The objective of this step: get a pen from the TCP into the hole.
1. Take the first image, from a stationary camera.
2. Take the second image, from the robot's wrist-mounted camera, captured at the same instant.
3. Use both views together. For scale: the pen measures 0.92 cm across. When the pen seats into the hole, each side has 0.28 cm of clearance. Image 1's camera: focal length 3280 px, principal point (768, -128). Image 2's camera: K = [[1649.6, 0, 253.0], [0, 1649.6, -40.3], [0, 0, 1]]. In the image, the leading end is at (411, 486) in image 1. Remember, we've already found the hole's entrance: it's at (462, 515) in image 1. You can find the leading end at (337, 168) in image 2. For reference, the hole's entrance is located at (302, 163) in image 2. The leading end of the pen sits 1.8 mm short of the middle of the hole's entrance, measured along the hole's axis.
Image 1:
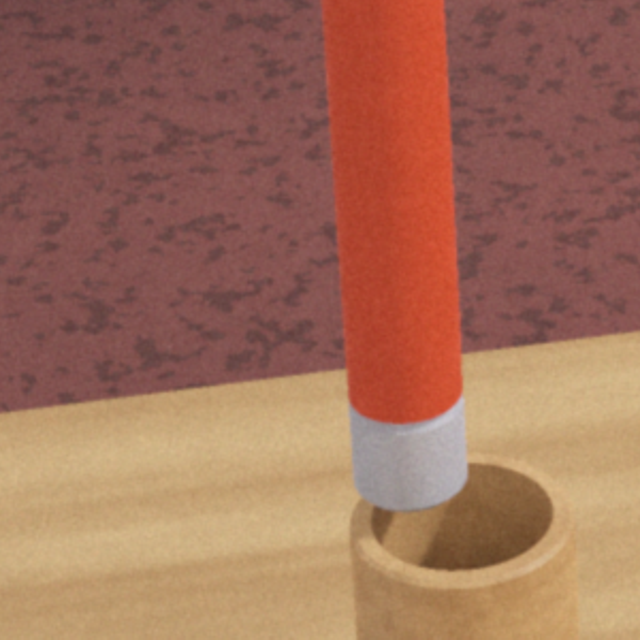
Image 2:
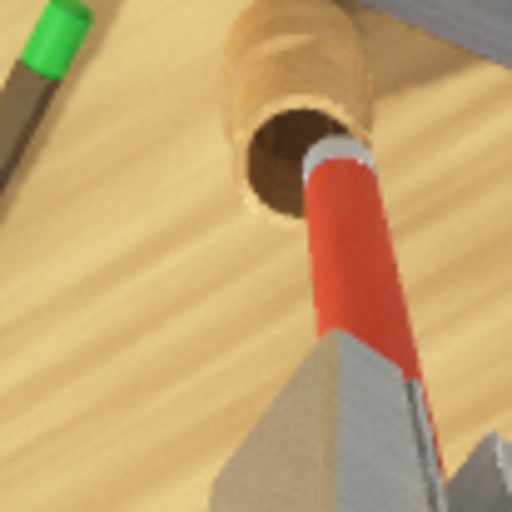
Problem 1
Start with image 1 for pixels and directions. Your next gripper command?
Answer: Shift the pen 4 mm right and 2 mm to the near side. Then guide it straight in.
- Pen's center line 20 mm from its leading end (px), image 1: (398, 275)
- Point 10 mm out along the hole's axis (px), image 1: (457, 412)
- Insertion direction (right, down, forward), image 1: [0.00, 0.91, 0.41]
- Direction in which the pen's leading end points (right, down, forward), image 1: [0.00, 0.91, 0.41]
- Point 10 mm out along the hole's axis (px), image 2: (304, 188)
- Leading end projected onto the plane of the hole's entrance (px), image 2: (337, 163)
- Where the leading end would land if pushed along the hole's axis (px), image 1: (412, 505)
